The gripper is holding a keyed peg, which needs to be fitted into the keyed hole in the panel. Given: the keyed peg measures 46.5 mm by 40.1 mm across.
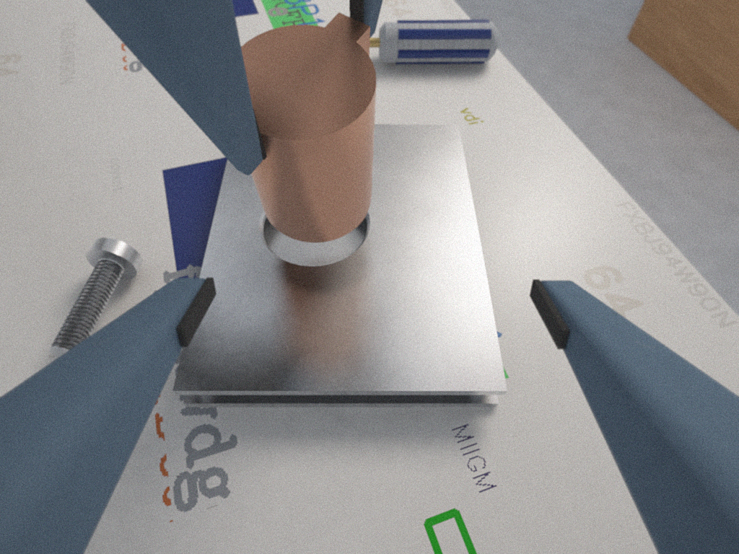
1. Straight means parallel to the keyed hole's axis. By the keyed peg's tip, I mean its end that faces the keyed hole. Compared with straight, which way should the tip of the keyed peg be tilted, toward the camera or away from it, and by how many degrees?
Toward the camera, 11°

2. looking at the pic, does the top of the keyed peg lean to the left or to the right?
left

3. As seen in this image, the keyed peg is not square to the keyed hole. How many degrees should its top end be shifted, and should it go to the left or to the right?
2 degrees, to the right

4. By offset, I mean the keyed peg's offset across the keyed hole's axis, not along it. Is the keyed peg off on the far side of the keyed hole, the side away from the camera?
No

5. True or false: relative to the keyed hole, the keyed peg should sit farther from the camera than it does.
True

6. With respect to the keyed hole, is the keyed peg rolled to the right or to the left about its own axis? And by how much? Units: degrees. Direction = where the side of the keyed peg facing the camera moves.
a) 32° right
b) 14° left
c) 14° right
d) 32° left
d

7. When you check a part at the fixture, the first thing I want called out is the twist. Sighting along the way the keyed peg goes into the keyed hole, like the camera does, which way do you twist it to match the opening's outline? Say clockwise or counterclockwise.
counterclockwise

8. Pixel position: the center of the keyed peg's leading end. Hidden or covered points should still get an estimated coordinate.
x=316, y=194

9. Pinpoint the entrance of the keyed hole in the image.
x=315, y=221

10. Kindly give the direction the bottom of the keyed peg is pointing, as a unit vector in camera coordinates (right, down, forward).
[-0.02, 0.39, 0.92]

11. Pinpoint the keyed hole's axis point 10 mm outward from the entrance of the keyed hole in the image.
x=313, y=204

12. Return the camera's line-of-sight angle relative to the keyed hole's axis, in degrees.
42°

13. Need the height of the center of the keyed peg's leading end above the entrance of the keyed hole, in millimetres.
21 mm

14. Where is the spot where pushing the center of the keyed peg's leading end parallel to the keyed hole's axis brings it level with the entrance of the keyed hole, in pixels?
x=320, y=231

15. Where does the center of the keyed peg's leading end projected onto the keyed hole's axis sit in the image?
x=311, y=184

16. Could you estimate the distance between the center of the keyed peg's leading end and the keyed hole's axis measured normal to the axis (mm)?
6 mm
